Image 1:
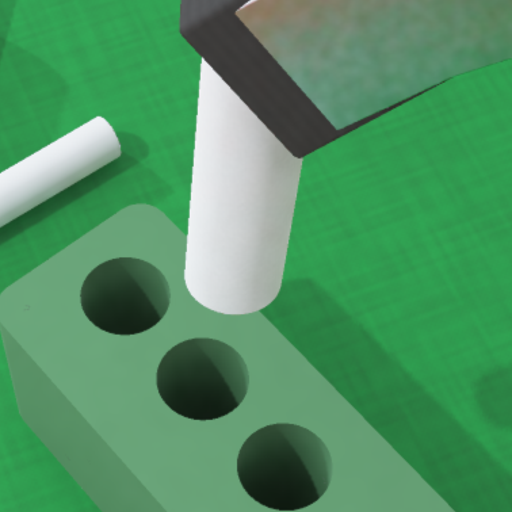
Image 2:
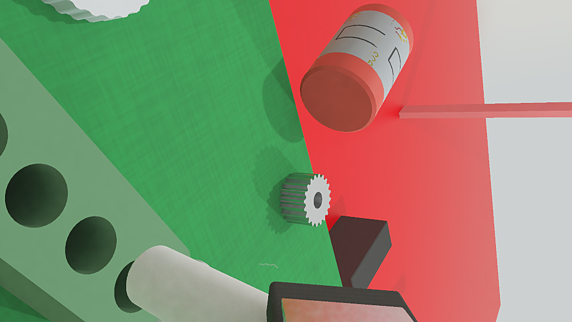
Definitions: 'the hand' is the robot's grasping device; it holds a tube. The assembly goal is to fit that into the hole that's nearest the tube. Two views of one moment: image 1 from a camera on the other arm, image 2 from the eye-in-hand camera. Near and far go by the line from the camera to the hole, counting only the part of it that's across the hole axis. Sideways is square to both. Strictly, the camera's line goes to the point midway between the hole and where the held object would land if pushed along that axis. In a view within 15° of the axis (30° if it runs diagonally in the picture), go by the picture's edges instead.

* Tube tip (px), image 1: (232, 281)
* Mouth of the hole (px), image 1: (202, 378)
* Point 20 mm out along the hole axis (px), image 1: (205, 322)
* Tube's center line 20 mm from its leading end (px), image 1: (243, 191)
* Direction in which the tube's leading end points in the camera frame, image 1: [-0.03, 0.54, 0.84]
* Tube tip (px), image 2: (150, 274)
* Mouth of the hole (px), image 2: (92, 245)
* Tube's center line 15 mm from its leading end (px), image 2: (191, 296)
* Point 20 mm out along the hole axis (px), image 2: (137, 255)
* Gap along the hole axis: 29.7 mm
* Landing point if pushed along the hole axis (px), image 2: (80, 256)
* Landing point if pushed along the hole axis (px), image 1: (224, 368)
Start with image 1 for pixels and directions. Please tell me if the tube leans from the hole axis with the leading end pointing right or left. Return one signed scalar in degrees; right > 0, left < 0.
-2
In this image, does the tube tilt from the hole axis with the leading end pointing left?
Yes
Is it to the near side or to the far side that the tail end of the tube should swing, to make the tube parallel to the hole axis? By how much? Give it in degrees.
10° to the near side
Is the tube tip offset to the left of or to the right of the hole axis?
Right
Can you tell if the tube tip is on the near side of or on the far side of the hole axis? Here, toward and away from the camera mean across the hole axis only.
Far side
